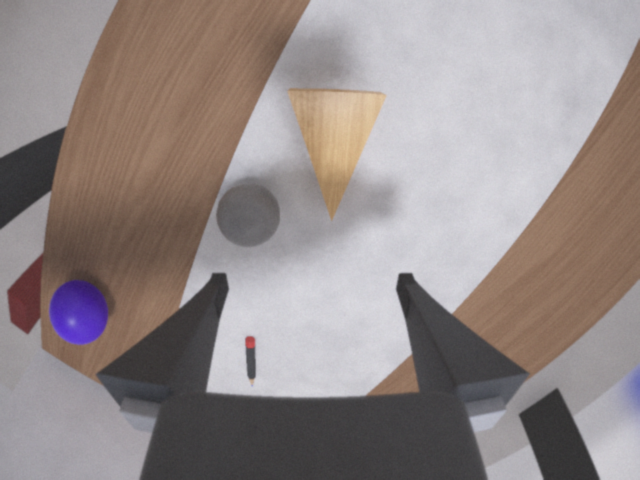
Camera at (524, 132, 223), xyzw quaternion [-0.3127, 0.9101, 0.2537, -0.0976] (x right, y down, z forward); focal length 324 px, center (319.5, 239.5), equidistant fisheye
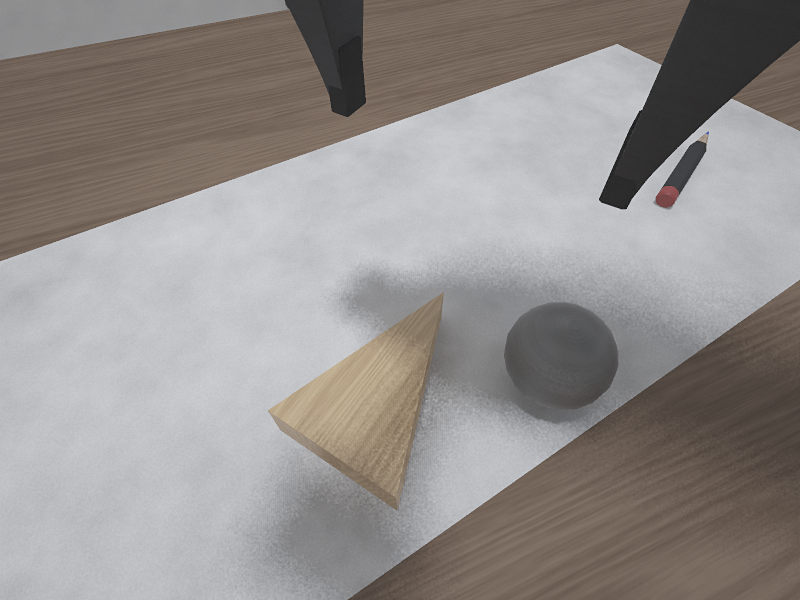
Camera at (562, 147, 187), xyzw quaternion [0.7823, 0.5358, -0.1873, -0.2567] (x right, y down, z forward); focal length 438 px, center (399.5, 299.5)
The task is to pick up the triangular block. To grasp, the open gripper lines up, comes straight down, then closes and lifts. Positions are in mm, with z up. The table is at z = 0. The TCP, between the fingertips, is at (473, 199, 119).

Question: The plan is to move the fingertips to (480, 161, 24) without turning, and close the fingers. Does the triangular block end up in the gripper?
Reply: No

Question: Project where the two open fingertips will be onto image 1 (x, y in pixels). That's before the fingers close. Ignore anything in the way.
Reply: (283, 141) and (395, 143)

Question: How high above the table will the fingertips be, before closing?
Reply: 24 mm

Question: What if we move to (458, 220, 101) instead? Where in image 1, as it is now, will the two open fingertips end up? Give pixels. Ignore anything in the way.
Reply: (241, 298) and (379, 298)

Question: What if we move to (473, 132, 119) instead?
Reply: (328, 156) and (512, 167)
